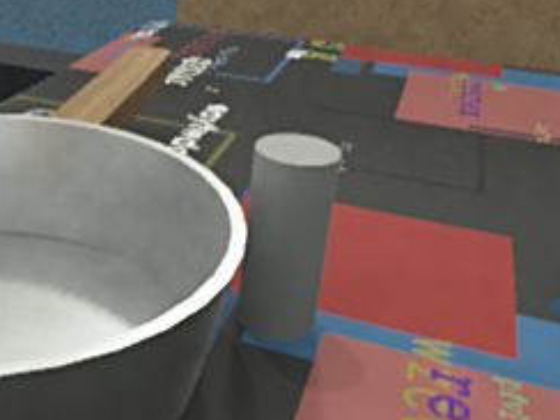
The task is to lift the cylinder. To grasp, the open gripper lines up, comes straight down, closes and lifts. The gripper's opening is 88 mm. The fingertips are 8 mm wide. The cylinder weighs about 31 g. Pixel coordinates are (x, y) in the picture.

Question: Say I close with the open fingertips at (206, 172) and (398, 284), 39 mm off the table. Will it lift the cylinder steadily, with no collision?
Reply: Yes.
